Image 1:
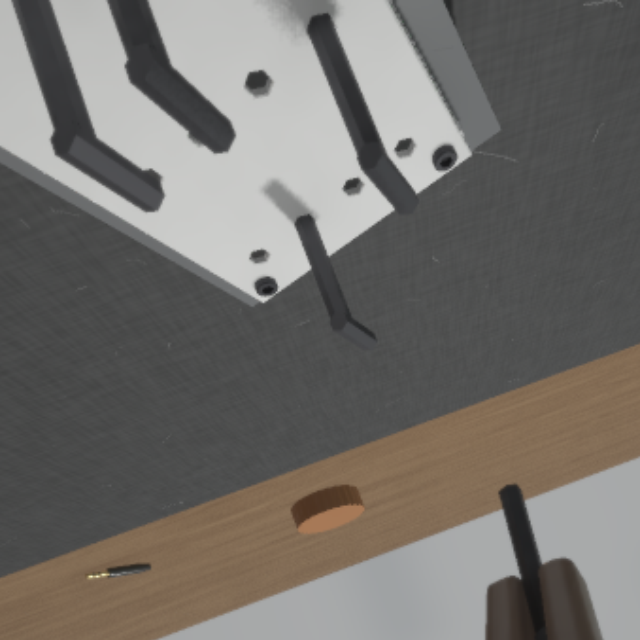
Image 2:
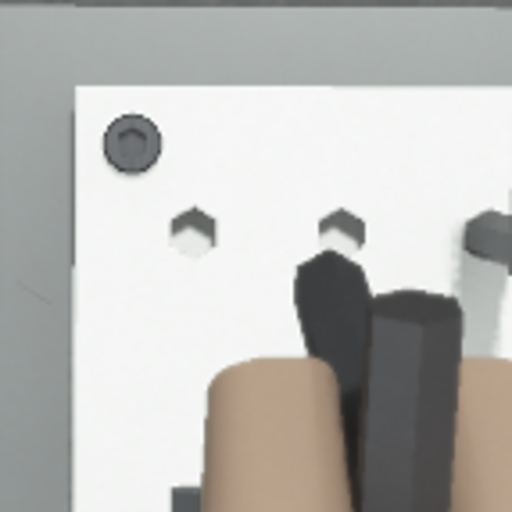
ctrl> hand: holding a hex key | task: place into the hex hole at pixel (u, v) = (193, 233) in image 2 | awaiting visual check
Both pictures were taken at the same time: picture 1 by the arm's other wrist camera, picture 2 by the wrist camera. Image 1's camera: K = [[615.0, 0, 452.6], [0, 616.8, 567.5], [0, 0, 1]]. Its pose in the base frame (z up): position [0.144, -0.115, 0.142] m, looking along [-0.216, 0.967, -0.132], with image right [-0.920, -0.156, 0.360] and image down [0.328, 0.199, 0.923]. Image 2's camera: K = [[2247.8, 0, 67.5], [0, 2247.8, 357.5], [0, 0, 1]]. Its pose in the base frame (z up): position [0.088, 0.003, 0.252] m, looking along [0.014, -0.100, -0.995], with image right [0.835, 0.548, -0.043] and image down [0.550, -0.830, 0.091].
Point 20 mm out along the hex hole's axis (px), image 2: (196, 241)
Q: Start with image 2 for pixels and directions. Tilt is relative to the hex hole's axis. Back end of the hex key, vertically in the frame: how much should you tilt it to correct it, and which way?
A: 18°, up
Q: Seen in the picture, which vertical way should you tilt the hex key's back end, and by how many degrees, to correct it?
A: Up, 18°
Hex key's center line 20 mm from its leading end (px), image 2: (367, 419)
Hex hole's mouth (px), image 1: (405, 148)
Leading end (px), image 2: (327, 282)
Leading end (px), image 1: (509, 489)
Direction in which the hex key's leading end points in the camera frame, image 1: [-0.19, -0.90, 0.39]
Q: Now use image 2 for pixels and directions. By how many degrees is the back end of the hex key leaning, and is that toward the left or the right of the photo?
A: 2°, toward the right.
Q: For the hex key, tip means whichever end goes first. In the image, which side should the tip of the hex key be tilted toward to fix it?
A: Right
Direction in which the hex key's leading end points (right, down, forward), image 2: [0.00, -0.39, 0.92]
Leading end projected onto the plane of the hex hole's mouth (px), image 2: (269, 235)
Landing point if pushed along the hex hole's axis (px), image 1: (378, 168)
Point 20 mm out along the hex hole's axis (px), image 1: (438, 227)
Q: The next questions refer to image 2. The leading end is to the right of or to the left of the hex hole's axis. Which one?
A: Right
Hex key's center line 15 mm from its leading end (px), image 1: (527, 555)
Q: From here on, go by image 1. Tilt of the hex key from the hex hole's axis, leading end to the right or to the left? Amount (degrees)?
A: 6 deg right
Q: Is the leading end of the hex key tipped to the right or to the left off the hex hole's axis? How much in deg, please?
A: 6 deg right
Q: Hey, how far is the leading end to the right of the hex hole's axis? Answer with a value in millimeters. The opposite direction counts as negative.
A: -7.0
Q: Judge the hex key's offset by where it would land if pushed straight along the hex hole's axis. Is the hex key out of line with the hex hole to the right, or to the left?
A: left
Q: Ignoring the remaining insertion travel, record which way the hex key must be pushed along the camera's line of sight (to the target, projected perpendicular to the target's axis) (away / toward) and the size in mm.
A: Toward, 1.2 mm
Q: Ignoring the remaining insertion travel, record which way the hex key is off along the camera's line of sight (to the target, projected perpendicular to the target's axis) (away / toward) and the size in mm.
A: Away, 1.2 mm
